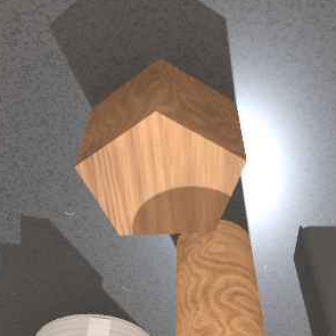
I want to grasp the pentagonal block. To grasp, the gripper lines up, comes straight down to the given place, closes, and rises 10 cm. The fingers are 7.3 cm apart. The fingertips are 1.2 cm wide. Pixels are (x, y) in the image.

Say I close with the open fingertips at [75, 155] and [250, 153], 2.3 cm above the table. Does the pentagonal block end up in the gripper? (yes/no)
yes
